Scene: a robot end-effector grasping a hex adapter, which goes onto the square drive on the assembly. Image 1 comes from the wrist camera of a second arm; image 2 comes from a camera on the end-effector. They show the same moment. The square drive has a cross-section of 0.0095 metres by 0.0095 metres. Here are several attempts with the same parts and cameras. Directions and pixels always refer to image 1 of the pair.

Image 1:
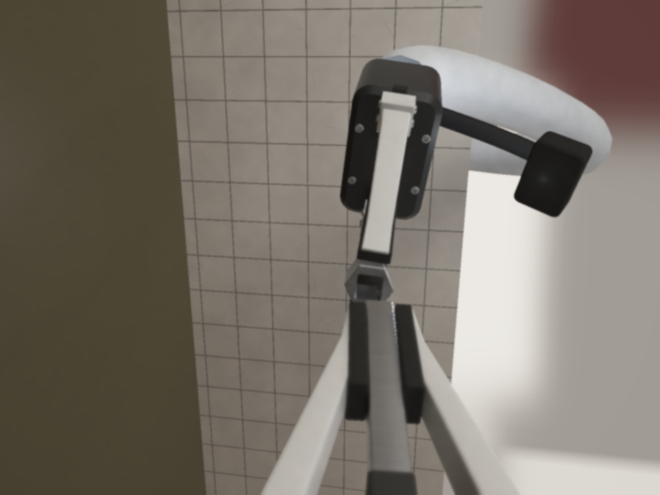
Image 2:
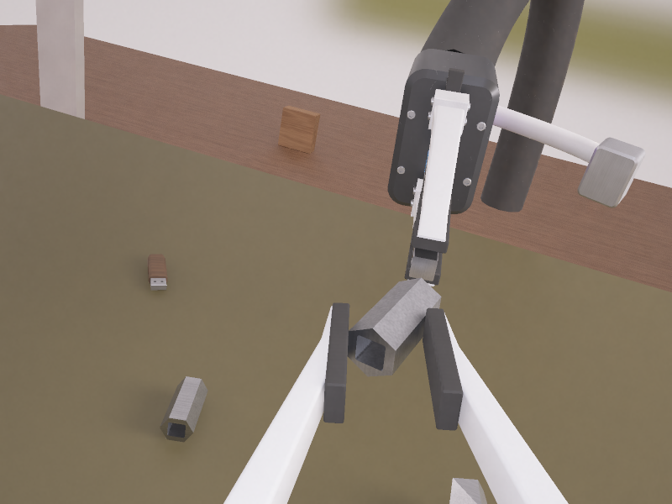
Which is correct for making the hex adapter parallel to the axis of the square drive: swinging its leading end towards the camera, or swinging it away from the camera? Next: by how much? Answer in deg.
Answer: Away, 20°
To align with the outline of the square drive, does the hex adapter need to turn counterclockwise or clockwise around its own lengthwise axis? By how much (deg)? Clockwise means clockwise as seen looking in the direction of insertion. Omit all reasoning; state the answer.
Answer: Clockwise, 4°
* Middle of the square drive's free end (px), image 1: [378, 312]
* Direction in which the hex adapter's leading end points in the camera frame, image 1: [-0.05, 0.10, -0.99]

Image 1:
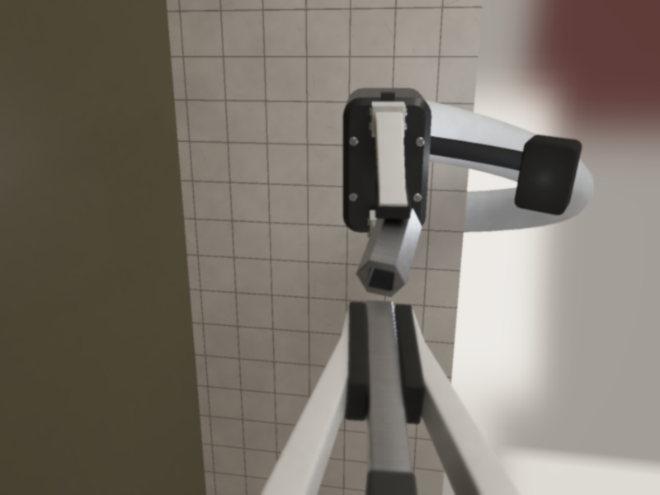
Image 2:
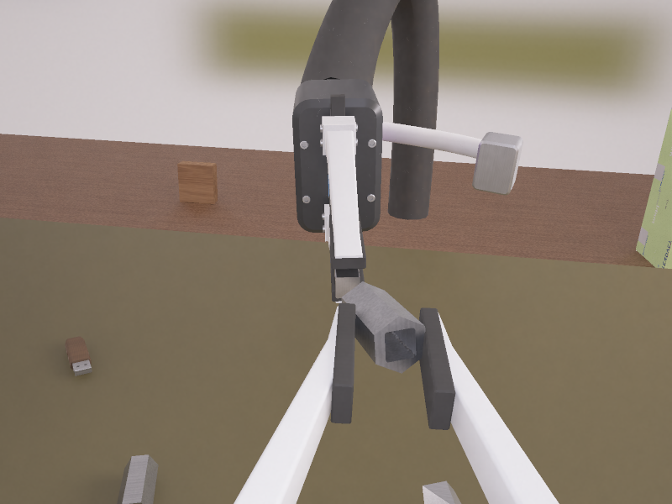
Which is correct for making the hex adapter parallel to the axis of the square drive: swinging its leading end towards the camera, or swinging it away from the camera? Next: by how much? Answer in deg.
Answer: Towards, 12°
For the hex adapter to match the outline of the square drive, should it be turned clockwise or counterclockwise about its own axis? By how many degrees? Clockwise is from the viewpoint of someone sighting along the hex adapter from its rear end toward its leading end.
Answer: Clockwise, 1°
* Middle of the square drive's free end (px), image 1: [378, 312]
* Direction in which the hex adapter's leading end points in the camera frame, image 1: [-0.28, 0.61, -0.74]
